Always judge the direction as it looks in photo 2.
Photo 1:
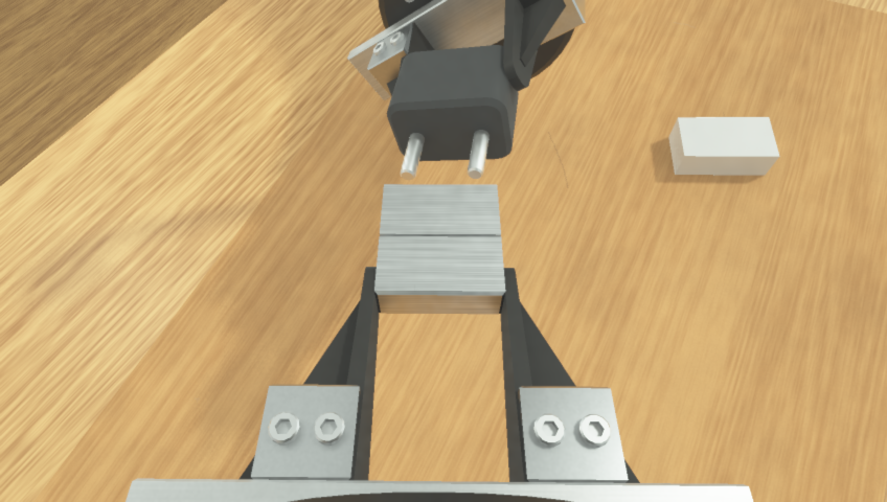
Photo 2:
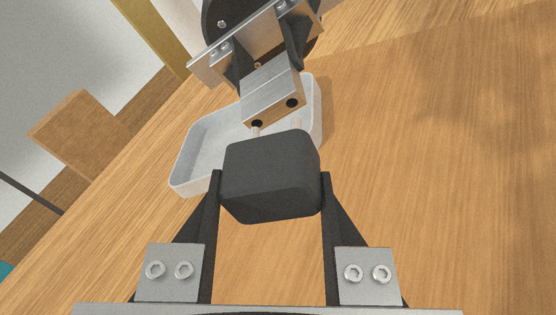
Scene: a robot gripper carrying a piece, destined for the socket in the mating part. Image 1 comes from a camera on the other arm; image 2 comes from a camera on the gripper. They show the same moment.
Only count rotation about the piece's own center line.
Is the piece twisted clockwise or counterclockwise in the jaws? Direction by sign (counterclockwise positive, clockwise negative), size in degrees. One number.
23
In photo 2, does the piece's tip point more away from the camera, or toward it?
away
